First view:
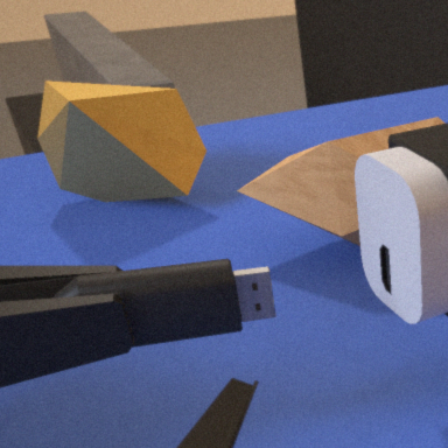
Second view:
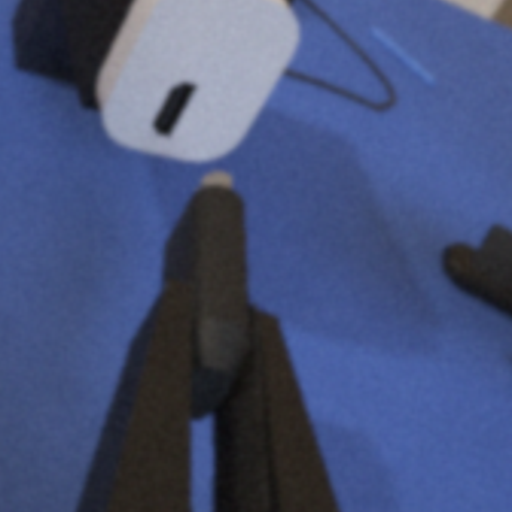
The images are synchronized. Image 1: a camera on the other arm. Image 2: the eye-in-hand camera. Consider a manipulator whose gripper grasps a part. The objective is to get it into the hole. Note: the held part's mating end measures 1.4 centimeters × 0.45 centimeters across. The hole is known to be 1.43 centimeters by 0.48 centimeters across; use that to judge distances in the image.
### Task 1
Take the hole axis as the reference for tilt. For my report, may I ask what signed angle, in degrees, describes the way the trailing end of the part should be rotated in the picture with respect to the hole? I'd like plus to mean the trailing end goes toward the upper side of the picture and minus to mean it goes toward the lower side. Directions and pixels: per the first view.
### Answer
-10°
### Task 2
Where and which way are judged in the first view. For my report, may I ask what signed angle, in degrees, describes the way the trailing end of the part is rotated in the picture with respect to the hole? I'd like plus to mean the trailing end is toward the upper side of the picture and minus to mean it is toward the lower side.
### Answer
+10°
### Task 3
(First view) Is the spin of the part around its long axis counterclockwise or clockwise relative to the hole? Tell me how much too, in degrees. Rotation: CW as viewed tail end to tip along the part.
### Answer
0°
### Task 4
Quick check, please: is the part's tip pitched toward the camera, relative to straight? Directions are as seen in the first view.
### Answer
Yes
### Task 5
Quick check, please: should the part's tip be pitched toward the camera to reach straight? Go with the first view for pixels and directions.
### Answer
No
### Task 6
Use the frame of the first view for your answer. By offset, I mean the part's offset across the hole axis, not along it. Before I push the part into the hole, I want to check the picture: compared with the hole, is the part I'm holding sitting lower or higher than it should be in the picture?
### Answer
higher
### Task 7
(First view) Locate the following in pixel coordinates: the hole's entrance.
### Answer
[385, 268]
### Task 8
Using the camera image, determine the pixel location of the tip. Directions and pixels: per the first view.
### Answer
[272, 290]
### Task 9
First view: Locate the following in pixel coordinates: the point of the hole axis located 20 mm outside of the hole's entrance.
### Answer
[322, 288]
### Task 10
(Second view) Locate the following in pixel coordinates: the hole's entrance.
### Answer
[172, 108]
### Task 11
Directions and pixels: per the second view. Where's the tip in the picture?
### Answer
[204, 198]
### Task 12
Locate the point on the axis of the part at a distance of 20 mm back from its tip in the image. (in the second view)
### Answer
[203, 265]
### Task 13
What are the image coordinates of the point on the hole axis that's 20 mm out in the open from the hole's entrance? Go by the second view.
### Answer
[191, 166]
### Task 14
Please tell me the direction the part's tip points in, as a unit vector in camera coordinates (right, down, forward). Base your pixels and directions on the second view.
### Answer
[-0.04, -0.55, 0.83]
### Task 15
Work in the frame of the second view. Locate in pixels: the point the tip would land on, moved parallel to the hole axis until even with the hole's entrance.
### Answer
[170, 97]
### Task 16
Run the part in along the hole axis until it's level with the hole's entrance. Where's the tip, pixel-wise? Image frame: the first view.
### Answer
[381, 257]
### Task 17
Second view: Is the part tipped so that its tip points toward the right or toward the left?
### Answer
Its tip points toward the right.
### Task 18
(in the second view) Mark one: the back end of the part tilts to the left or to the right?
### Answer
left
